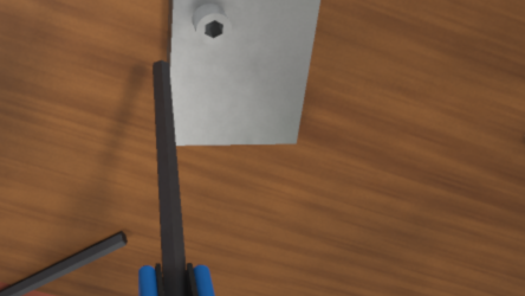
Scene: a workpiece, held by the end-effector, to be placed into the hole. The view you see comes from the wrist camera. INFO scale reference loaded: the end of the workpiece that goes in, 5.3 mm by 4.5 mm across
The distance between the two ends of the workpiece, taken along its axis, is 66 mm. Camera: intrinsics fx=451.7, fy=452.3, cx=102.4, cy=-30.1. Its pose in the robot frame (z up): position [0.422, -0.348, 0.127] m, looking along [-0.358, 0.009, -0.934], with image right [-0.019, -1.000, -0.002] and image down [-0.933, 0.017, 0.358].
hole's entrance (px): (214, 29)
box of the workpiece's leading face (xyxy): [152, 59, 169, 70]
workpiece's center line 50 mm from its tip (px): (174, 270)
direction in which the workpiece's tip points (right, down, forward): [0.04, -0.65, 0.76]
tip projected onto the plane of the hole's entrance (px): (159, 59)
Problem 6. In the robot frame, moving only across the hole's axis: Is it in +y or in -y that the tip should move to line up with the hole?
-y
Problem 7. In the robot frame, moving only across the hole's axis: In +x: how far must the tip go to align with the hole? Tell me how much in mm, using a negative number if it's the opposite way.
9.6
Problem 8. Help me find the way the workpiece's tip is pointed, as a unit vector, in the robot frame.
[0.34, -0.05, -0.94]
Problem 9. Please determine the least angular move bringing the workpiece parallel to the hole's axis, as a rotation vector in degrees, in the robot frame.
[3, 20, 0]
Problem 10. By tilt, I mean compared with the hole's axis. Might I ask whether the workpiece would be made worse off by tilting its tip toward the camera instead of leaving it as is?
Yes
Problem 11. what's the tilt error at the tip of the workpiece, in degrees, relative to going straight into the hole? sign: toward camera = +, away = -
+18°
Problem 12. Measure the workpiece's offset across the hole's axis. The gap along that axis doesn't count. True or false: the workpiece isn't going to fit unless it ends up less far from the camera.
True
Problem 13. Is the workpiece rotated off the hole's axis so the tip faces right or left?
right
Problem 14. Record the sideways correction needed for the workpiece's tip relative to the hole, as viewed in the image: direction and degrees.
Left, 9°
